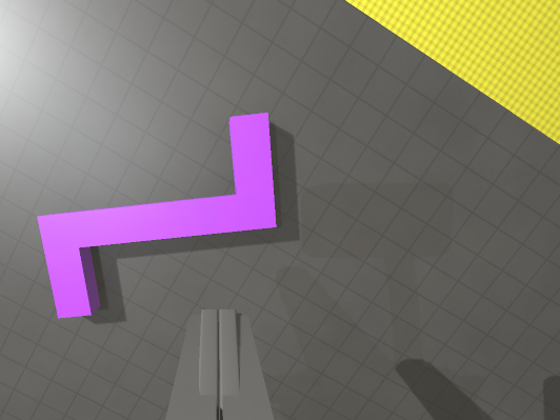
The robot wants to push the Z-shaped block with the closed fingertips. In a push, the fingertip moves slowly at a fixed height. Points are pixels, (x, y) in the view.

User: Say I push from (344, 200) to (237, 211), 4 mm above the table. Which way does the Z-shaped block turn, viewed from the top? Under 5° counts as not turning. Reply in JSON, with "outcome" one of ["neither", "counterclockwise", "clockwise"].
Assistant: {"outcome": "neither"}
